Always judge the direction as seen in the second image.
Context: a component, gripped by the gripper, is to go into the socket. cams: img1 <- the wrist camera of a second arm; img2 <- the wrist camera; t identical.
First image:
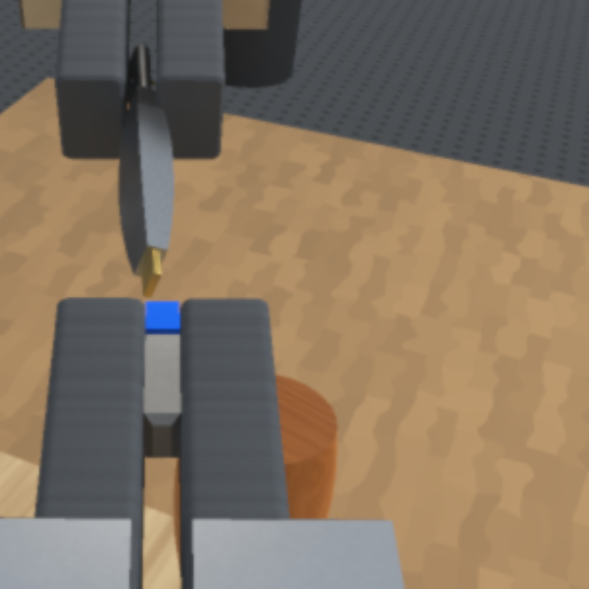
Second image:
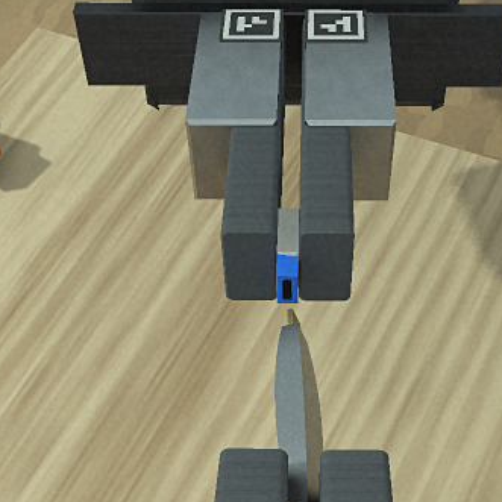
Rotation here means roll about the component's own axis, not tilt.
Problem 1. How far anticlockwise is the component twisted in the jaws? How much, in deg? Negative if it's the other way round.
20
